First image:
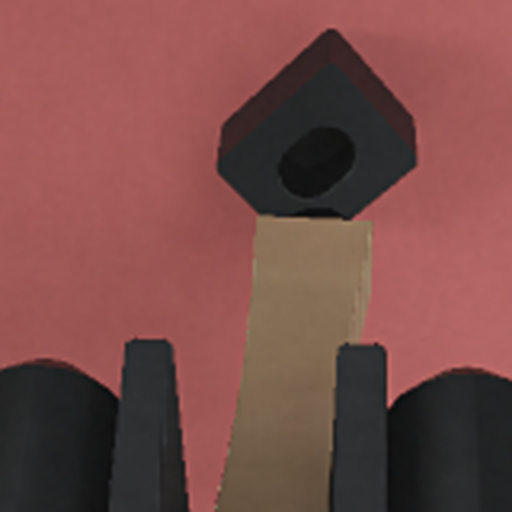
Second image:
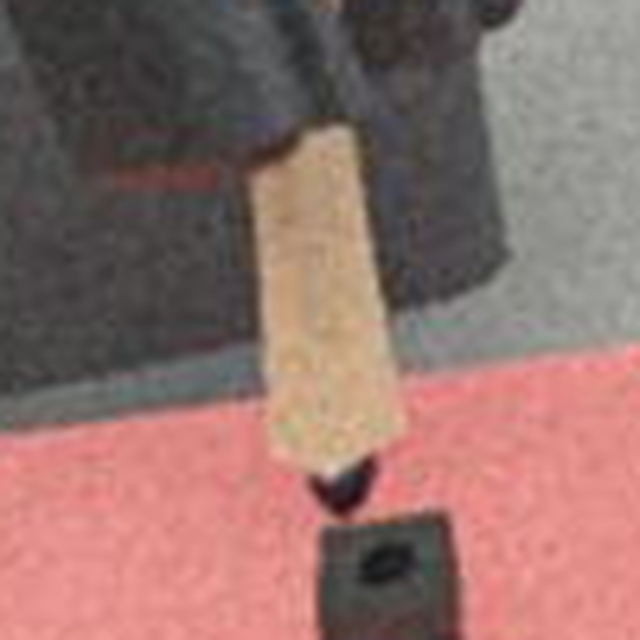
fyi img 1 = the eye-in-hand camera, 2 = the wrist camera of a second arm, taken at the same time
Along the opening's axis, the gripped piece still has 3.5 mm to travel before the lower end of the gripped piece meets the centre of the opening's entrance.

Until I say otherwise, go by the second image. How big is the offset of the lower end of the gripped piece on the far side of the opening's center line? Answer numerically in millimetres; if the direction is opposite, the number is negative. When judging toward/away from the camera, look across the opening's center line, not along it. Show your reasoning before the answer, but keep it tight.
The second image: tip at (347, 509), opening at (383, 562)
The first image: tip at (319, 221), opening at (316, 164)
Let g be the gap along the axis, d the offset away from the second image's camera, and s the offset to the right in the second image
s ≈ -1.6 mm
In the second image it looks 3.8 mm out along the axis: 0.83 g + 0.55 d = 3.8
In the first image it looks 0.3 mm across the axis (right is positive): -0.65 d - 0.76 s = 0.3
Solving: g = 3.6 mm, d = 1.4 mm
So: 1.4
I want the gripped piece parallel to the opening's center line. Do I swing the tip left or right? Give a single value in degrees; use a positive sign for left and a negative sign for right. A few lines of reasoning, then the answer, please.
Tip at (347, 509)
20 mm back along its center line: (311, 226)
If it were straight, that would be at (297, 235)
The difference has a component of 15.8 px right
At about 16.51 px/mm, that's 15.8 / 16.51 = 1.0 mm
Its rear end leans asin(1.0 / 20) = 3° that way, so its tip points left
So: -3
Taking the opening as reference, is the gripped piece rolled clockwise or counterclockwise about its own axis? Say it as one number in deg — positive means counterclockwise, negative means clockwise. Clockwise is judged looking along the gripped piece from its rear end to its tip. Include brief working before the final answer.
Across its tip, its midline runs from (331, 519) to (362, 499)
Matched to the opening, that would run from (346, 520) to (348, 497)
So it's rolled about 43° clockwise
So: -43
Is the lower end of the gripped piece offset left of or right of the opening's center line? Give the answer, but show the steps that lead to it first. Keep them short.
Tip at (347, 509), opening at (383, 562)
Gap along the axis ≈ 3.5 mm
Pushed straight in, it lands at (355, 555)
Its miss has a component of 26.1 px left
Scale that way ≈ 15.89 px/mm
Offset = 26.1 / 15.89 = 1.6 mm
So: Left
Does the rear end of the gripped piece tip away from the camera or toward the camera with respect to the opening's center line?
Away
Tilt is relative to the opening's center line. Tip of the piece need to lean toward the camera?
No
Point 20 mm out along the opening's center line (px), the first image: (313, 324)
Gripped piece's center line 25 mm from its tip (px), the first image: (285, 447)
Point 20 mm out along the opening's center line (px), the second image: (334, 291)
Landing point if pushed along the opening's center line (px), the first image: (320, 196)
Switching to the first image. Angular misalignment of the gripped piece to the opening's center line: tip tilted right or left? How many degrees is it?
Right, 4 deg
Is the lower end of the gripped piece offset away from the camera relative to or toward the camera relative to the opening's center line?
Away
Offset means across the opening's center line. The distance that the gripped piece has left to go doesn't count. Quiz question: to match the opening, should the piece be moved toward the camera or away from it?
Toward it
